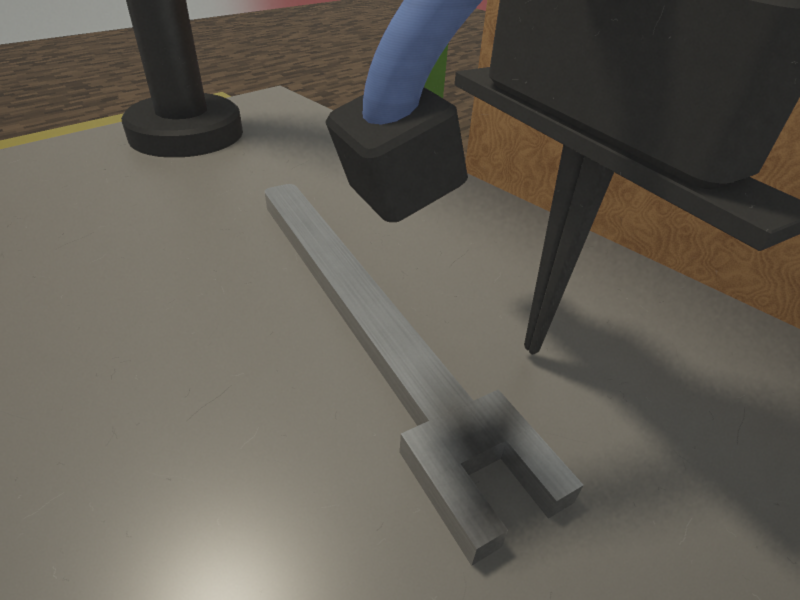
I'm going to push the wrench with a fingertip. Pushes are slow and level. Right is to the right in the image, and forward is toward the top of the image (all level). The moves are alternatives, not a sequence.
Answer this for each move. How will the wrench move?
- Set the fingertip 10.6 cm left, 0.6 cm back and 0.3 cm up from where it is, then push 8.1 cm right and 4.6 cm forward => It slides, and turns counterclockwise by about 20° (seen from above).
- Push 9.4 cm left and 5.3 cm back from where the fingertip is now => It slides, and turns clockwise by about 25° (seen from above).
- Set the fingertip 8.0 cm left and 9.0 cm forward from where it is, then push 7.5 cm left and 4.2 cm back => It slides, and turns counterclockwise by about 25° (seen from above).
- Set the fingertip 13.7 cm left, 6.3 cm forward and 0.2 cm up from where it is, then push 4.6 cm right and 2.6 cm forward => It slides, and turns clockwise by about 15° (seen from above).
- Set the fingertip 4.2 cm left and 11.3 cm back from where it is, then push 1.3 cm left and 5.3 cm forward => It slides along with almost no turn.
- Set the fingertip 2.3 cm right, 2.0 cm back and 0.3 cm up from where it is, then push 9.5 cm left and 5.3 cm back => It slides, and turns clockwise by about 25° (seen from above).
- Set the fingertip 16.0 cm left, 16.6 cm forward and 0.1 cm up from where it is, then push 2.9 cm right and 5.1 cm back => It slides along with almost no turn.
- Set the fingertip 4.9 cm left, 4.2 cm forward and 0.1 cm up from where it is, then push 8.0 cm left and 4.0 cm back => It slides, and turns counterclockwise by about 30° (seen from above).
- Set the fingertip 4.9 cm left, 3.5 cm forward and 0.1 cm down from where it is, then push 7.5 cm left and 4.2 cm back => It slides, and turns counterclockwise by about 20° (seen from above).
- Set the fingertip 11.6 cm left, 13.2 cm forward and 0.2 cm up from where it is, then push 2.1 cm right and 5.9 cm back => It slides along with almost no turn.
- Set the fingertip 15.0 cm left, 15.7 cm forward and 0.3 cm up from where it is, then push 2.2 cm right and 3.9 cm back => It slides along with almost no turn.
